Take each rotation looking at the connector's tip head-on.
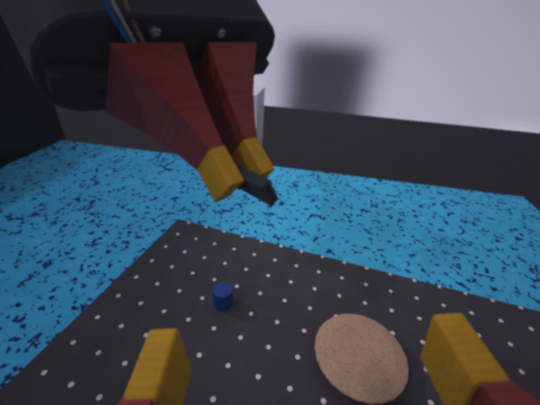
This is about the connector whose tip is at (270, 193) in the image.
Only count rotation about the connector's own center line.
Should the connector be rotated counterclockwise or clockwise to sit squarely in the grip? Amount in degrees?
29° clockwise

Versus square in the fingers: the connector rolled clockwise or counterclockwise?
counterclockwise
